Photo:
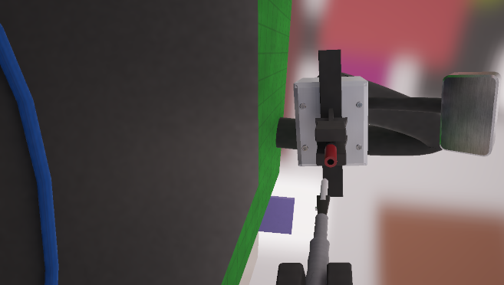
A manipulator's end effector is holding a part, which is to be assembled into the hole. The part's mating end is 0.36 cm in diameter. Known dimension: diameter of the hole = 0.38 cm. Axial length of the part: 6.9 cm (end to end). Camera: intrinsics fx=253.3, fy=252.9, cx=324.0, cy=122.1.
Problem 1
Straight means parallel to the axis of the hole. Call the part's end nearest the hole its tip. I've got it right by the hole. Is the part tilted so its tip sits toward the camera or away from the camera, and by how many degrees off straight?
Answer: Tip toward the camera, 2°
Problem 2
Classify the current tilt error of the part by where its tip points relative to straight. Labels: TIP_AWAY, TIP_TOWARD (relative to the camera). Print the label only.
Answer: TIP_TOWARD
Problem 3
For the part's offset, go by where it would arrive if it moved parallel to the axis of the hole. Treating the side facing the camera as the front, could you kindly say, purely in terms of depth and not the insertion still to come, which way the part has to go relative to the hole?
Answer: Toward the front
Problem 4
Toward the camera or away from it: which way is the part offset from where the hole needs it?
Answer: Away
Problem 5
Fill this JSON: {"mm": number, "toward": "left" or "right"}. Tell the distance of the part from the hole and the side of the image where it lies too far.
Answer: {"mm": 3, "toward": "left"}
